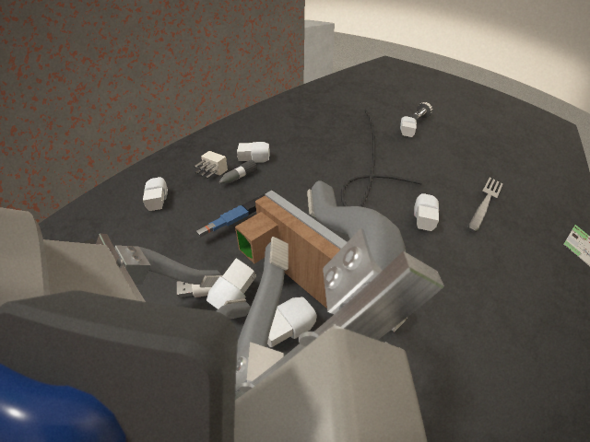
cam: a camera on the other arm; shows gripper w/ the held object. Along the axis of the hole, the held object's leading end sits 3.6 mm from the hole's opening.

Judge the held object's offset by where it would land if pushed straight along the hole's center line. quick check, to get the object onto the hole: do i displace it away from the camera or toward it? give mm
toward the camera, 10 mm

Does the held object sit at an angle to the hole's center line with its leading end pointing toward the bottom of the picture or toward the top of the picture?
Up

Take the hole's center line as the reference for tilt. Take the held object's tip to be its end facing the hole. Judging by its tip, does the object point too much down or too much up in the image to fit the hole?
up

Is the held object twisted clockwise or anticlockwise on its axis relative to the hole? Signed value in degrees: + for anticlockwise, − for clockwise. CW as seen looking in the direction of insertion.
-14

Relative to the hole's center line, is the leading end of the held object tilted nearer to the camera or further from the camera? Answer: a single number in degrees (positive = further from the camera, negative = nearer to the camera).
-8

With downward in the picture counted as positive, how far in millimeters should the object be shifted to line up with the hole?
-13 mm

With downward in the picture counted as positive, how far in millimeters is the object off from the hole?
+13 mm

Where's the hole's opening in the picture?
[244, 245]

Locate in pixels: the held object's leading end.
[246, 268]

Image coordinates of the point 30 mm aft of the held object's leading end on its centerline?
[220, 303]

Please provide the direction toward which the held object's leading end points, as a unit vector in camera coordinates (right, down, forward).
[0.55, -0.76, 0.36]

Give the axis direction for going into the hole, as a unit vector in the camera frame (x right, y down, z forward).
[0.73, -0.46, 0.51]

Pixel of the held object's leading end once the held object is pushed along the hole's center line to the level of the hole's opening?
[251, 265]
